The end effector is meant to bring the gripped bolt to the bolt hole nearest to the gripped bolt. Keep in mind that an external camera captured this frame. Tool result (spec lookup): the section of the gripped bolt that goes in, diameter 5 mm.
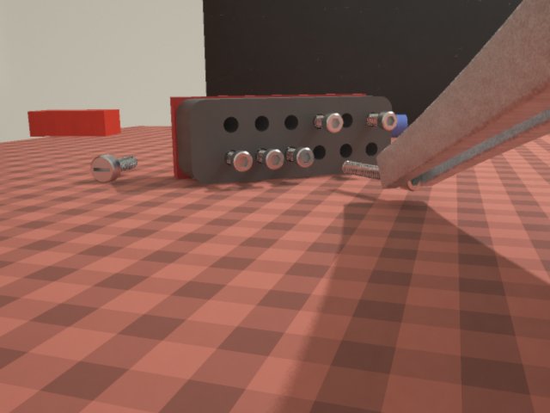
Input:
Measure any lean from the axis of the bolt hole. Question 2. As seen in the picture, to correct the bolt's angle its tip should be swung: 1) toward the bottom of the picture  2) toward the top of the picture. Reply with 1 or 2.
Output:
2
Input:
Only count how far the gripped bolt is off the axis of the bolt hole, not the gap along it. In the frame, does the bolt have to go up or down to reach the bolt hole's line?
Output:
It has to go up in the frame.
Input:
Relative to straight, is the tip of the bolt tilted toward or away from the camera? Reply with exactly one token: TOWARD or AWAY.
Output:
TOWARD
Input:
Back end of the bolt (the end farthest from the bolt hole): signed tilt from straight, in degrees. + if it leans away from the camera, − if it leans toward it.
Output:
9°
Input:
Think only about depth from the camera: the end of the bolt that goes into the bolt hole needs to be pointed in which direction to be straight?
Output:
Away from the camera
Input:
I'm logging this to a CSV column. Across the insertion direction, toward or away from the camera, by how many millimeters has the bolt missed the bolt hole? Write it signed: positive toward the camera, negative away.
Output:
2
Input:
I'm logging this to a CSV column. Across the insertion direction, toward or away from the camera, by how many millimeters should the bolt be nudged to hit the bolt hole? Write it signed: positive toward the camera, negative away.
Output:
-2
